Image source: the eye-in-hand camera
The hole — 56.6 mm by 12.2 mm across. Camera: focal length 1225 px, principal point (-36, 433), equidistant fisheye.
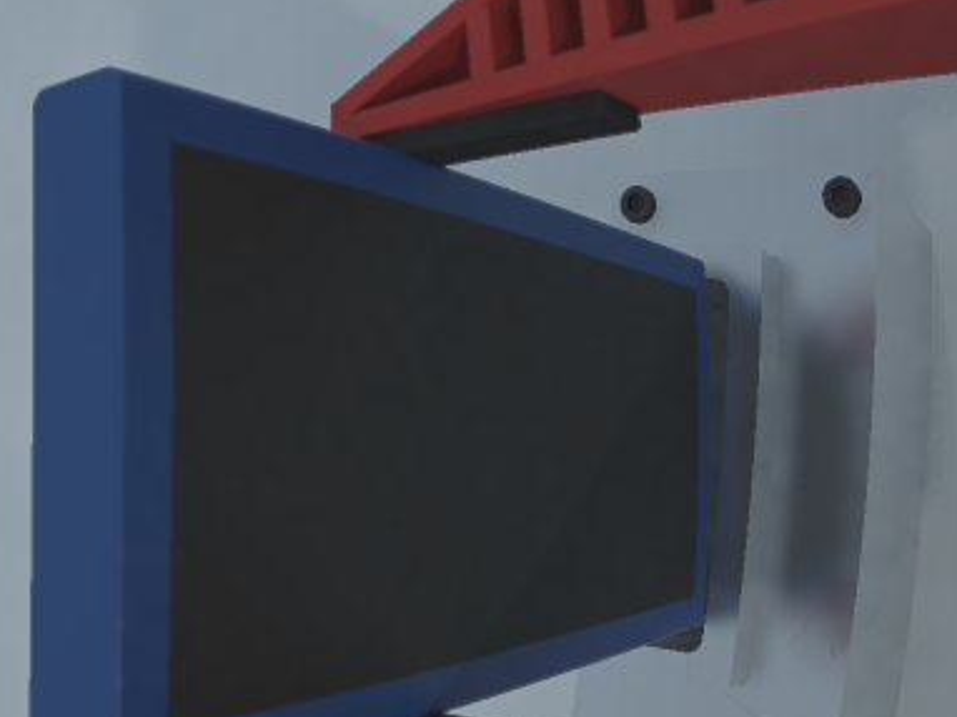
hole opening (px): (684, 464)
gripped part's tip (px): (678, 442)
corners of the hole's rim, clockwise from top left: (658, 279), (729, 278), (700, 655), (630, 643)
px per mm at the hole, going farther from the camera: 5.8
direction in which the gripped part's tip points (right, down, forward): [0.81, 0.01, 0.59]
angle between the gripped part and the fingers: 86.0°
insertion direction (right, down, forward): [0.81, 0.05, 0.59]
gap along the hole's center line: 3.7 mm
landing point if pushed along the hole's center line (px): (686, 443)
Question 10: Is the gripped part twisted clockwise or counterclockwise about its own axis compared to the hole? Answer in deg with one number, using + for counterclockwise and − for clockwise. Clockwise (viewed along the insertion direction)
3.4
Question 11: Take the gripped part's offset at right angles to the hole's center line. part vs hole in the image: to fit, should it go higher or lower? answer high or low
low
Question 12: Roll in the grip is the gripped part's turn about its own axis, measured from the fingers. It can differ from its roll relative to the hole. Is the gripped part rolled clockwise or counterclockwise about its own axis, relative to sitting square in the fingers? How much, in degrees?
0.1° clockwise
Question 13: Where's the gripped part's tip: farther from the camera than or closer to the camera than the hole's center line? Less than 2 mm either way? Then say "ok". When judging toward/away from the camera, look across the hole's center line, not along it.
ok
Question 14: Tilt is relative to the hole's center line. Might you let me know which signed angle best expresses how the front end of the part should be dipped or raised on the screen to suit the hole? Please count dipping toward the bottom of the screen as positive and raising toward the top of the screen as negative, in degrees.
+2.2°
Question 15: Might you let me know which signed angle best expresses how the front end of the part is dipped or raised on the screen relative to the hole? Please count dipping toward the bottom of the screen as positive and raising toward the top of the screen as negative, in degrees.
-2.2°
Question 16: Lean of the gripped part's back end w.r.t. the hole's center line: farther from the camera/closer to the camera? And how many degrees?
0.0°
